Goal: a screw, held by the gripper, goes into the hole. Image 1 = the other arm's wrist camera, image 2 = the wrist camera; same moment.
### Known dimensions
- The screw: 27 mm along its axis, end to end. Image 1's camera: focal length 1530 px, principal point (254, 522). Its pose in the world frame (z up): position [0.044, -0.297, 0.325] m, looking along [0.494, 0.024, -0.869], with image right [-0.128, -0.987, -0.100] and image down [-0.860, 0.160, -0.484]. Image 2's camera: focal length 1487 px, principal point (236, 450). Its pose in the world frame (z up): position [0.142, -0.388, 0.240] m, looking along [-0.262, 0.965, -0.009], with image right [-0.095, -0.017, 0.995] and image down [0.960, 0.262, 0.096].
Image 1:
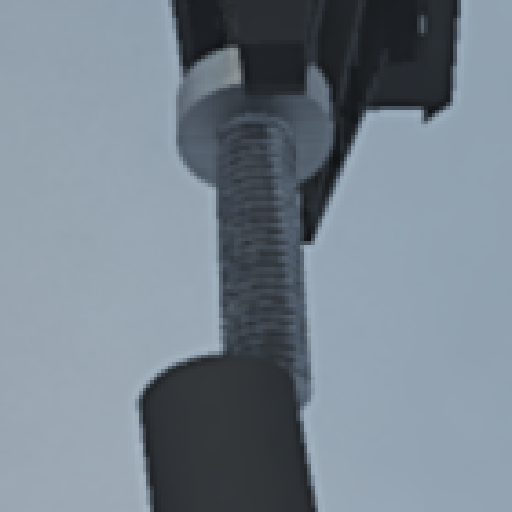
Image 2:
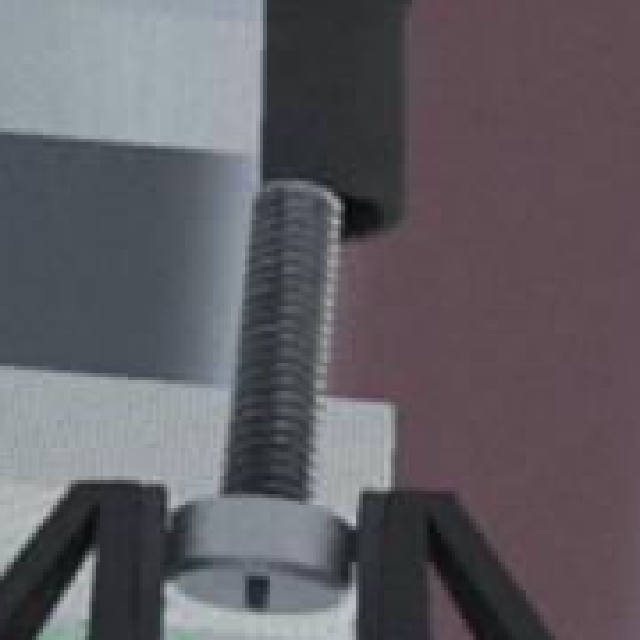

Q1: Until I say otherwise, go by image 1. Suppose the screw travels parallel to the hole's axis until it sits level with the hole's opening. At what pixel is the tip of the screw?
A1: (269, 404)
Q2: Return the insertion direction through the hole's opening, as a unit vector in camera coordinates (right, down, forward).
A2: [0.13, 0.89, -0.43]
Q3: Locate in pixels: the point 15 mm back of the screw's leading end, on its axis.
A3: (258, 221)
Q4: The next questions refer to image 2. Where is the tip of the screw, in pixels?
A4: (297, 202)
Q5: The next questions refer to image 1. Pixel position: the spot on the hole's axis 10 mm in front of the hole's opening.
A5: (198, 263)
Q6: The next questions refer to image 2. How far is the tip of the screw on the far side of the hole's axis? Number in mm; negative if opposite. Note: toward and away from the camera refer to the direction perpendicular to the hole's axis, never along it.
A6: -3.3
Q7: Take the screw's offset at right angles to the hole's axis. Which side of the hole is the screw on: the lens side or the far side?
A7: the lens side
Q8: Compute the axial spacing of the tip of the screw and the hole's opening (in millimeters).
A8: 0.5
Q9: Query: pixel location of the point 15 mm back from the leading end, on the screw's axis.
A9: (275, 411)
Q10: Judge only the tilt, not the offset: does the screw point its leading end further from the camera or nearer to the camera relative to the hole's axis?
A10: further
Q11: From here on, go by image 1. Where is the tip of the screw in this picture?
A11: (268, 397)
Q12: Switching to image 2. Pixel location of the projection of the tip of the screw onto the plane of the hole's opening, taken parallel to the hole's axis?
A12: (297, 195)
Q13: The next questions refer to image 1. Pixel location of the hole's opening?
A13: (216, 392)
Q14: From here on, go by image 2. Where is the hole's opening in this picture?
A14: (332, 216)
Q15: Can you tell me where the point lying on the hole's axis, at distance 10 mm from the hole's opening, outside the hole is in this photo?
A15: (330, 355)
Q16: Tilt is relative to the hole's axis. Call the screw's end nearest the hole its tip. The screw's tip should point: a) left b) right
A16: a
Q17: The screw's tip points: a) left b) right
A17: b
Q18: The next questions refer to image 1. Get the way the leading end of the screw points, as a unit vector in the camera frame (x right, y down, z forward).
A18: [0.04, 0.87, -0.50]
